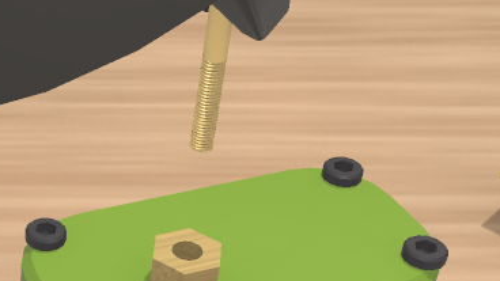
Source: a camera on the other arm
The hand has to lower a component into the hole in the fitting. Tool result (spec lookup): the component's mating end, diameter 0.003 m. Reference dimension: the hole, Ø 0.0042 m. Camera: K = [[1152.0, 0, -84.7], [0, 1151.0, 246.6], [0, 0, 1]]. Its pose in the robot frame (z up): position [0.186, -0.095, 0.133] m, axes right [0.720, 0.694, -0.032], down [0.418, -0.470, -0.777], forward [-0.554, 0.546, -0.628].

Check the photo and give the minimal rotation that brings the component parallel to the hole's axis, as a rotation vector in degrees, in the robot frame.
[0, 0, 0]

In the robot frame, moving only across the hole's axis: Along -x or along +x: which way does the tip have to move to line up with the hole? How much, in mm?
0 mm

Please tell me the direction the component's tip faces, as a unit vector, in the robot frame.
[0.00, 0.00, -1.00]

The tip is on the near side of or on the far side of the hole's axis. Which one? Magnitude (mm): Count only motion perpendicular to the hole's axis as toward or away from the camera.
0 mm

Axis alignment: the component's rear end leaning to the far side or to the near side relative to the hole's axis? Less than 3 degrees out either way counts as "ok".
ok

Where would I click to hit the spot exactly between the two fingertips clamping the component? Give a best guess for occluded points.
[239, 6]

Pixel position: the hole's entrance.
[187, 250]

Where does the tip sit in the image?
[201, 146]

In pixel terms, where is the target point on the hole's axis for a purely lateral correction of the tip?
[203, 145]

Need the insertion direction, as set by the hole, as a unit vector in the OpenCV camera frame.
[0.03, 0.78, 0.63]

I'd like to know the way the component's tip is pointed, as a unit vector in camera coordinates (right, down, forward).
[0.03, 0.78, 0.63]

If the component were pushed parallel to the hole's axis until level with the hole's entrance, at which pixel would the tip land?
[185, 251]

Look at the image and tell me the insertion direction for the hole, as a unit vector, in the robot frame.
[0.00, 0.00, -1.00]

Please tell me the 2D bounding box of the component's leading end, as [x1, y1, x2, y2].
[189, 140, 213, 153]

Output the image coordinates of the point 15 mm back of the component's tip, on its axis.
[216, 41]

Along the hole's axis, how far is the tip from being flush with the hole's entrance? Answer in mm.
17 mm

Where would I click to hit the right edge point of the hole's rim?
[202, 252]
